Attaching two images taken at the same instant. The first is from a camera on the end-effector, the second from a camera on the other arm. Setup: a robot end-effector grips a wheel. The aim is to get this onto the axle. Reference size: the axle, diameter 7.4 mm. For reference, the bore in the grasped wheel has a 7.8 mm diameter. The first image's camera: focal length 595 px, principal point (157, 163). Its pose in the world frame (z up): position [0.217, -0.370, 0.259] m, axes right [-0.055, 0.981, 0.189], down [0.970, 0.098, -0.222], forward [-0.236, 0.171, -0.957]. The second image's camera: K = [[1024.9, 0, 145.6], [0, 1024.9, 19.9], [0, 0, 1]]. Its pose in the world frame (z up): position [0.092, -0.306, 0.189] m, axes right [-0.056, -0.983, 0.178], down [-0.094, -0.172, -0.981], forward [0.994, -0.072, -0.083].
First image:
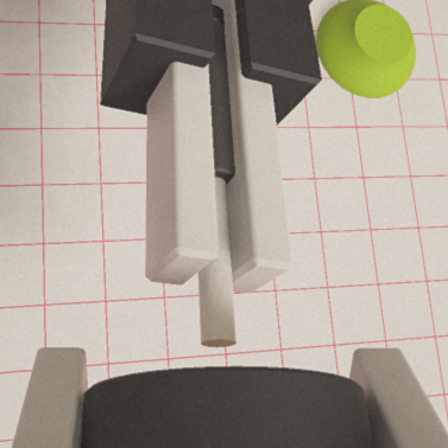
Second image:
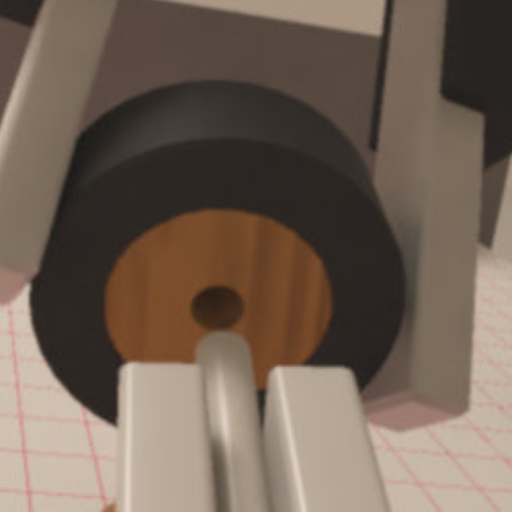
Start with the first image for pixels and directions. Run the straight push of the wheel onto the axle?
Yes. It's lined up and straight, so guide it straight on.
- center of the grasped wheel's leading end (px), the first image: (220, 392)
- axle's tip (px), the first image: (218, 343)
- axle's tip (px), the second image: (222, 353)
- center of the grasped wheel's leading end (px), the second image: (217, 308)
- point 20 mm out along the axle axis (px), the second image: (213, 264)
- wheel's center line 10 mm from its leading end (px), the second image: (213, 266)
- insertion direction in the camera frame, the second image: [0.00, 0.37, -0.93]
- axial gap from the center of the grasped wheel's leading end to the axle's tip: 9.6 mm
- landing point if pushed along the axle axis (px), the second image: (222, 353)
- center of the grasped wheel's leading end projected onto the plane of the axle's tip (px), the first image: (218, 343)
